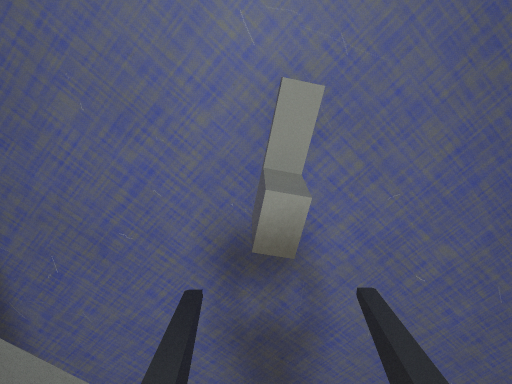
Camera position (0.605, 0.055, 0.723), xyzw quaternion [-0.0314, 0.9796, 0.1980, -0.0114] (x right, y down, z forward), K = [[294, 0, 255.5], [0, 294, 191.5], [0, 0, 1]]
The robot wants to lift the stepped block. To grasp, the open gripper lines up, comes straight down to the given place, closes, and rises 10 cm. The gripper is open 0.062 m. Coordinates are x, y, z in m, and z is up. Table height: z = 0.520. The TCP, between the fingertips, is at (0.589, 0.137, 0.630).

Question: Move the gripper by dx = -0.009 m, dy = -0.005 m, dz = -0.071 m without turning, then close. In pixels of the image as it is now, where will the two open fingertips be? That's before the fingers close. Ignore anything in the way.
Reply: (234, 206) and (335, 205)

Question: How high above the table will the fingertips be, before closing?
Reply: 0.039 m

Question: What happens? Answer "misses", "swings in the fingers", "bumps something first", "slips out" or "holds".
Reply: holds
